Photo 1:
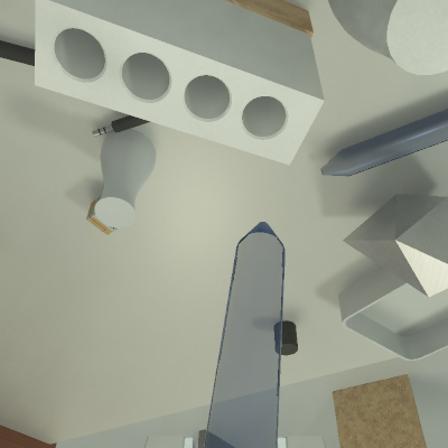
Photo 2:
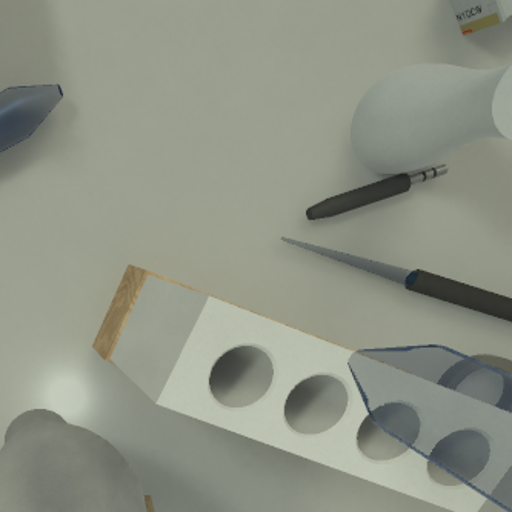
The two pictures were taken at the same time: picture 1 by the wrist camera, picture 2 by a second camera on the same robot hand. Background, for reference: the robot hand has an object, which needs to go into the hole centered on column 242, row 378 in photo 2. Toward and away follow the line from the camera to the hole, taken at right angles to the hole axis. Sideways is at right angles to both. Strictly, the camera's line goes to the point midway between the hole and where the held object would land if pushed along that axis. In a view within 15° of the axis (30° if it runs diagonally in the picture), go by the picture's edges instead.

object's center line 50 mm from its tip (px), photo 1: (252, 330)
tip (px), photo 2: (358, 359)
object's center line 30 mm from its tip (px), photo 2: (487, 429)
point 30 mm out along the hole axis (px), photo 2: (299, 411)
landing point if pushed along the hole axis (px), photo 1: (259, 151)
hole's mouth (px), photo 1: (264, 118)
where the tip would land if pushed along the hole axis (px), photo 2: (256, 321)
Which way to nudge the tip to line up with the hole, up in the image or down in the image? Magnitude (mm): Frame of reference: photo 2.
down, 14.3 mm
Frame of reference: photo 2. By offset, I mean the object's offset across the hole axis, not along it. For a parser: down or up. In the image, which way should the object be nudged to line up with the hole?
down
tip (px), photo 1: (263, 226)
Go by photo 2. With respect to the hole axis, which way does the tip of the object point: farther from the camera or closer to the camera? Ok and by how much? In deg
closer, 9°
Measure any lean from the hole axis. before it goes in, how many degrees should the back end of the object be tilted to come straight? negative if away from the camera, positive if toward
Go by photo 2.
+9°
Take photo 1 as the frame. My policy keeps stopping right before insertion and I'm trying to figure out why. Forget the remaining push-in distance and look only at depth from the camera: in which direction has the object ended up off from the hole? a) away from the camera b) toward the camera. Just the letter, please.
a
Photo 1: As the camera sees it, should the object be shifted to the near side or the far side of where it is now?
the near side
